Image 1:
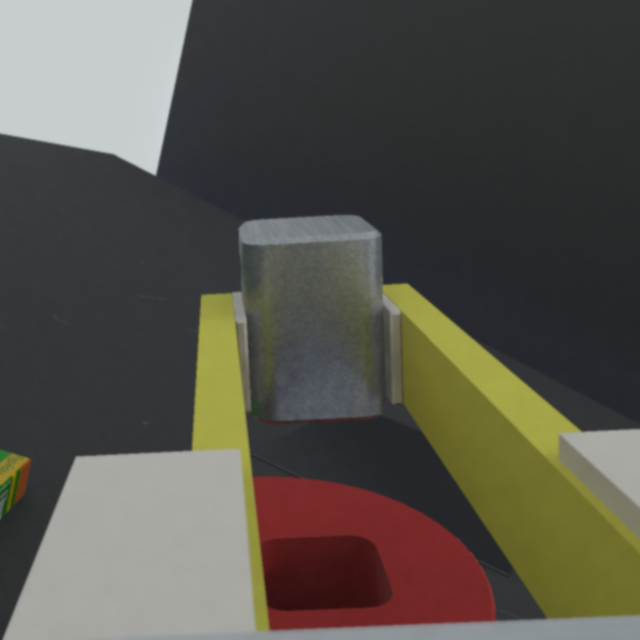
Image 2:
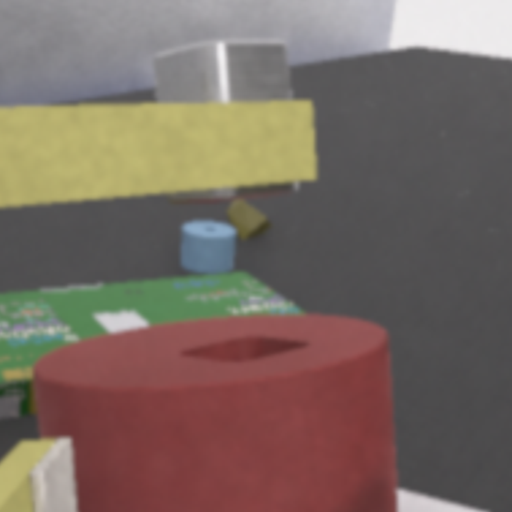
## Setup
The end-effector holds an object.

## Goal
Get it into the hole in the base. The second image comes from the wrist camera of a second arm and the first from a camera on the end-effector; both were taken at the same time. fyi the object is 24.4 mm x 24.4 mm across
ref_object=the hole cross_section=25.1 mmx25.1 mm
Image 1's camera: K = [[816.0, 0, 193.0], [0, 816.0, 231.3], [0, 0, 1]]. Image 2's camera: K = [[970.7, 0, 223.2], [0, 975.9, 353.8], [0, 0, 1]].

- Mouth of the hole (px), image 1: (319, 570)
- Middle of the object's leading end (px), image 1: (312, 399)
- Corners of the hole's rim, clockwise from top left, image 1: (252, 539), (371, 534), (398, 606), (259, 612)
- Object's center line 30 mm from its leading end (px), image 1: (306, 244)
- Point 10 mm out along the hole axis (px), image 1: (318, 522)
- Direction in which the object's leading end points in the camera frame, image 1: [0.06, 0.99, 0.15]
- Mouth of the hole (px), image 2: (244, 348)
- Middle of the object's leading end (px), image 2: (232, 198)
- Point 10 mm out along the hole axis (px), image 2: (240, 306)
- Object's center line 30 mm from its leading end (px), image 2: (220, 63)
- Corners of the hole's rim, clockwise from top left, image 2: (170, 353), (250, 335), (318, 343), (236, 364)
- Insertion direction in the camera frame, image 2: [0.09, 0.98, 0.19]
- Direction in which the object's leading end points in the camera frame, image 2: [0.09, 0.98, 0.19]
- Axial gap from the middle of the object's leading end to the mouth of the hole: 35.1 mm
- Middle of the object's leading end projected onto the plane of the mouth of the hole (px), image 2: (245, 348)
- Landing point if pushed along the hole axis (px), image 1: (319, 569)
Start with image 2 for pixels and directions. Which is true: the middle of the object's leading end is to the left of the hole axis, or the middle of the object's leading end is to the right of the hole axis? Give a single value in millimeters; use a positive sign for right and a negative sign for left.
0.2
